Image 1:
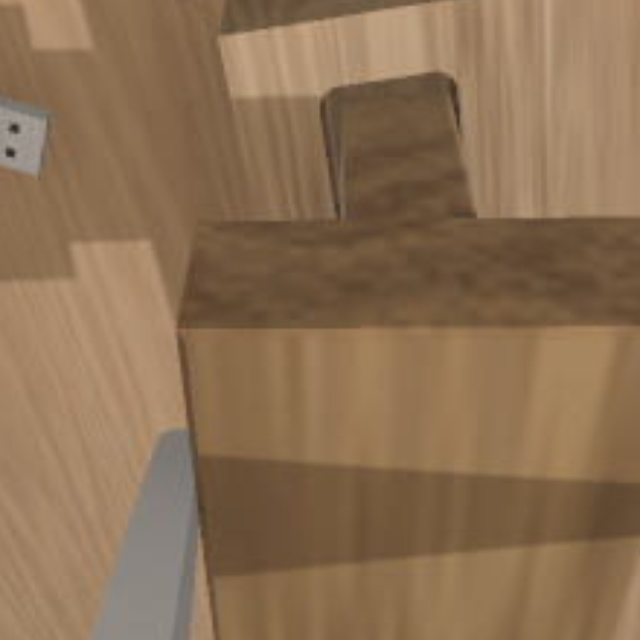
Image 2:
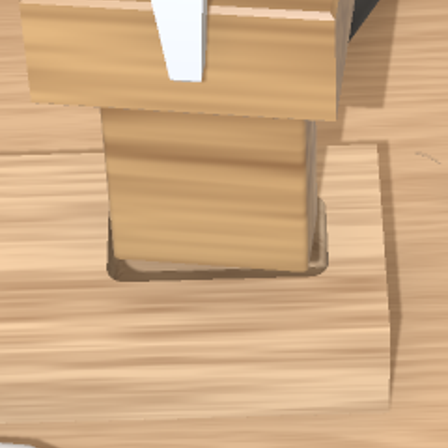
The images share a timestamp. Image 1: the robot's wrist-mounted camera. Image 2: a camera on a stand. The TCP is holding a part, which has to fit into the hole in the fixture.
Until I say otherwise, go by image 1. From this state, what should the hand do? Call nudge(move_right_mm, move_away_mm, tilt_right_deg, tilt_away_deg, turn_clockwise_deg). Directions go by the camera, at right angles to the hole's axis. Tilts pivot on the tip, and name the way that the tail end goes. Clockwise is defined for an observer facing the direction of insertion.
nudge(1.2, -0.2, 0, 0, -8)

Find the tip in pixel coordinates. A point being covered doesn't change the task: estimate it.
[392, 200]

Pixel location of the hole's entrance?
[398, 198]

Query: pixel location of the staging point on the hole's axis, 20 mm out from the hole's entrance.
[405, 255]

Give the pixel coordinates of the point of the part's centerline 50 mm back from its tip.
[409, 367]

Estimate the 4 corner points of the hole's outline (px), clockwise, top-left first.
[316, 90], [456, 68], [471, 292], [350, 308]

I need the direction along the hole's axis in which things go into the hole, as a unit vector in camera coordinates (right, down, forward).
[0.02, -0.65, 0.76]

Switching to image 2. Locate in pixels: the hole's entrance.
[217, 237]

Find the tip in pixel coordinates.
[216, 232]

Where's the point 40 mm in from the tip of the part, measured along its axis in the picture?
[207, 82]

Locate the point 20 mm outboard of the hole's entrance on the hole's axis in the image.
[213, 164]

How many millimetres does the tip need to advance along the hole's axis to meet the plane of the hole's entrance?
0.1 mm

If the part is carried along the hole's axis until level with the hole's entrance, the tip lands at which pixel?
[216, 233]

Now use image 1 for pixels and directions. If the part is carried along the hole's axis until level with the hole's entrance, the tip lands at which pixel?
[392, 200]

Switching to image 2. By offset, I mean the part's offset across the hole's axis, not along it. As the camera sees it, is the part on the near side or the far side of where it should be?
the far side
